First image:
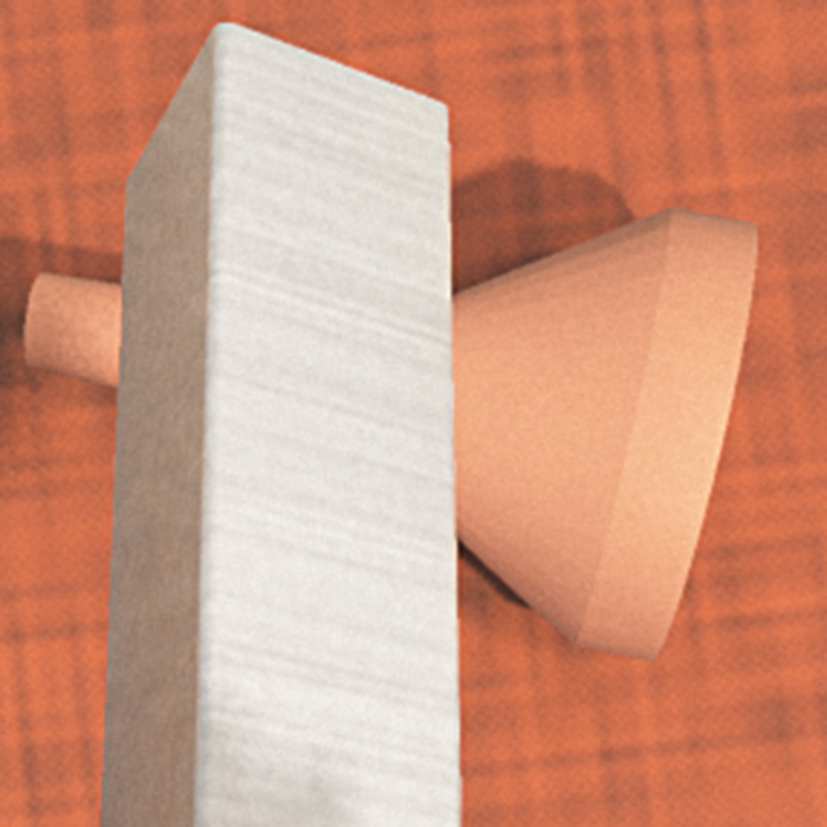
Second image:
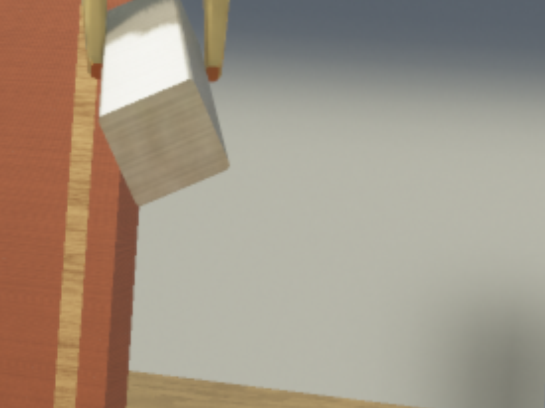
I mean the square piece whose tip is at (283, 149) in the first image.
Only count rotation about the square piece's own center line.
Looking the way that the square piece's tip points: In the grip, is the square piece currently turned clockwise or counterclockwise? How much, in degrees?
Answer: Clockwise, 25 deg
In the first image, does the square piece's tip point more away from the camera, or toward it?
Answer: Away
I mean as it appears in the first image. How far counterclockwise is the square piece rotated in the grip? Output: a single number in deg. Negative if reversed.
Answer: -25
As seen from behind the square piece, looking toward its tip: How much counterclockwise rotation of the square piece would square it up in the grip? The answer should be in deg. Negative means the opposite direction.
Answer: 25
